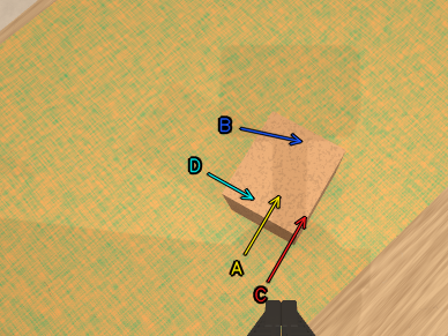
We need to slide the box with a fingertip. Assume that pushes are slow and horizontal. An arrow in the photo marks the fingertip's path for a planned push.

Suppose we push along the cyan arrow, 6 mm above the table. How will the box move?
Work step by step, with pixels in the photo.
The push goes from [208, 173] to [252, 198].
In the photo, it goes mostly right.
The center of mass is at [284, 182]. Projected to the push's height, it's at [284, 189].
The push's line passes below the center of mass.
Pushing right, below the center of mass, turns it counterclockwise.
Answer: It slides, and turns counterclockwise by about 35° (seen from above).
